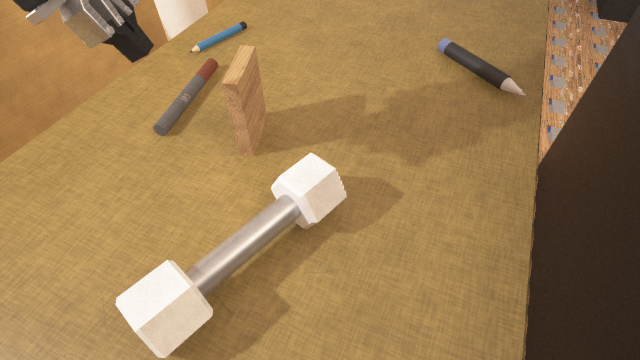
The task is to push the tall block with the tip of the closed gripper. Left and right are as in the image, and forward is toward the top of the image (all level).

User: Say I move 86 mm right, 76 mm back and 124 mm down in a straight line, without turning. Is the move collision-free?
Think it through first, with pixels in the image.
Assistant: Path of the gripper's tip: (143, 54) to (267, 228)
Height above the table: 133 mm to 9 mm
After 147 mm, a finger hits the dumbbell at (260, 213).
Answer: No
